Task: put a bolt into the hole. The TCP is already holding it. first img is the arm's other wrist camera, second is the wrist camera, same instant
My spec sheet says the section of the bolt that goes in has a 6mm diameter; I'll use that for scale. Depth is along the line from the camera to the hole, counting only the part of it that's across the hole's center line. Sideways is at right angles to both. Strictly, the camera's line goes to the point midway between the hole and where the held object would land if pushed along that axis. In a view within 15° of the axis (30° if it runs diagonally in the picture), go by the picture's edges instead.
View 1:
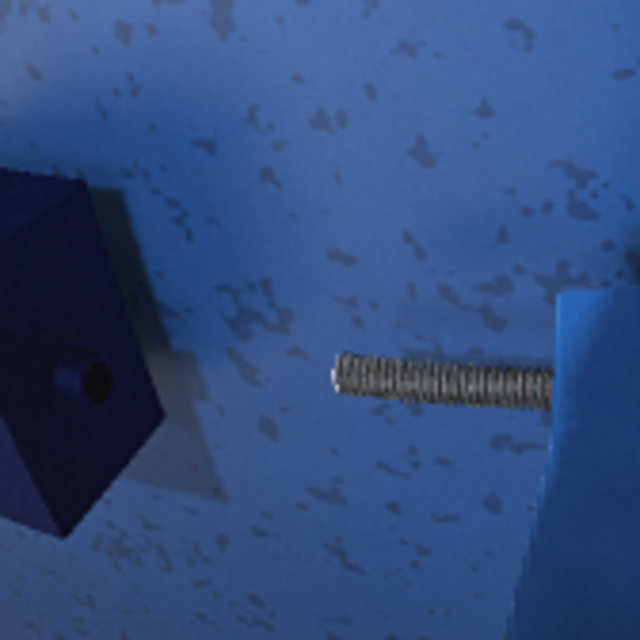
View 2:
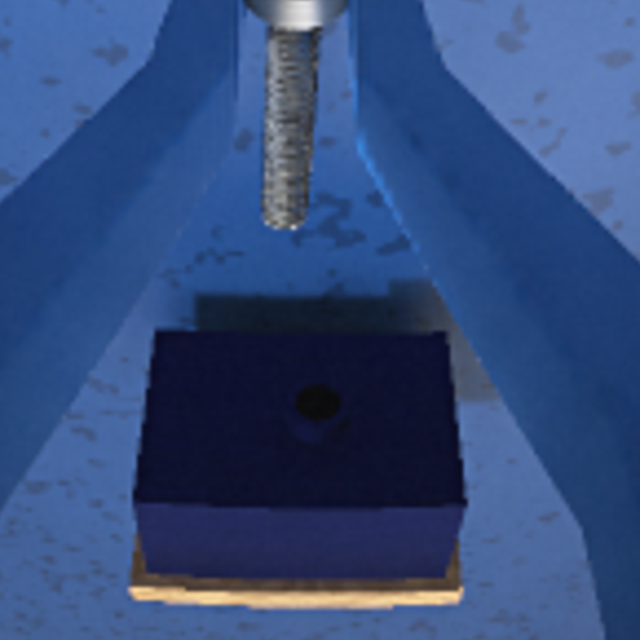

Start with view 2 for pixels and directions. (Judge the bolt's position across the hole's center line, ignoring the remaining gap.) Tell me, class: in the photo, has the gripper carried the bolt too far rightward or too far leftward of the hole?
It has carried it too far leftward.

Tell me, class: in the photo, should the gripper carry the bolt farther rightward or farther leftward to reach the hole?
It should carry it farther rightward.

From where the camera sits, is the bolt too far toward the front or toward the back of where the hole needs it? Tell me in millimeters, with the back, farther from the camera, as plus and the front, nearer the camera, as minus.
+4.8 mm

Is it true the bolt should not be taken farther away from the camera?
Yes

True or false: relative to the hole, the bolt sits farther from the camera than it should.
True
